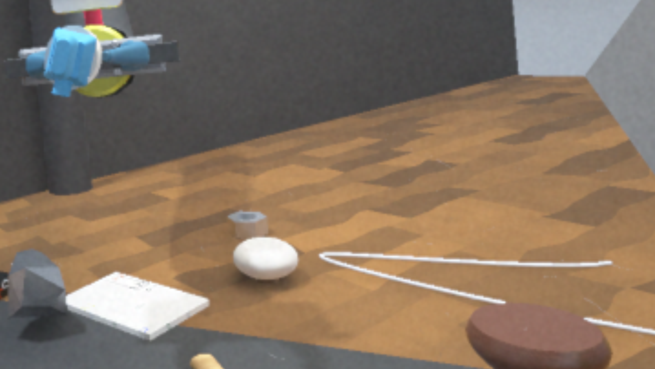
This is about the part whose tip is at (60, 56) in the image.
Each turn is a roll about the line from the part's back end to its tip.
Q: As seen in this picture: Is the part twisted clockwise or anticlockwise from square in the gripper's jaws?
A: Clockwise

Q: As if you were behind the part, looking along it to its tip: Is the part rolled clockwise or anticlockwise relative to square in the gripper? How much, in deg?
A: 19° anticlockwise

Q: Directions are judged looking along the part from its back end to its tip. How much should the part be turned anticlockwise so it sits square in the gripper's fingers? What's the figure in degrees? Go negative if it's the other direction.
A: -19
